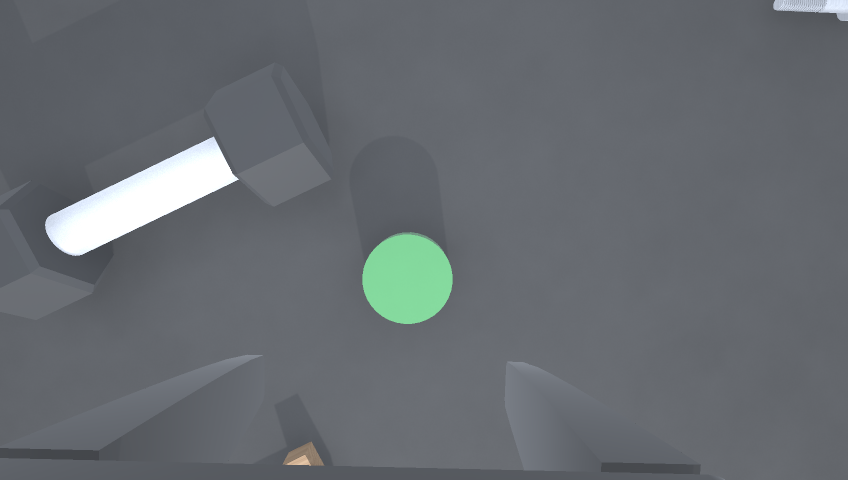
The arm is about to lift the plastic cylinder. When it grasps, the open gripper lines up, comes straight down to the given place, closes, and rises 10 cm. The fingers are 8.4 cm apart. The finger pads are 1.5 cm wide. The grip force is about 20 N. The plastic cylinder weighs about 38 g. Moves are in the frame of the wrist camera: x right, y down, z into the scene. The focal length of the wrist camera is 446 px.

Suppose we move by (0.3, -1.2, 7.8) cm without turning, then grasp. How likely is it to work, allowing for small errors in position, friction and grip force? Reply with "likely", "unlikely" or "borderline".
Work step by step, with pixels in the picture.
Open fingertips: (323, 308) and (484, 312)
Their height above the table: 3.1 cm
Way in: clear.
Between the pads: nothing. They close 0.8 cm short of it.
Answer: unlikely

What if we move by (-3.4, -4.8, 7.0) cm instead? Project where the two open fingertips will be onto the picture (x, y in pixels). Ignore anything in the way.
(246, 238) and (412, 243)
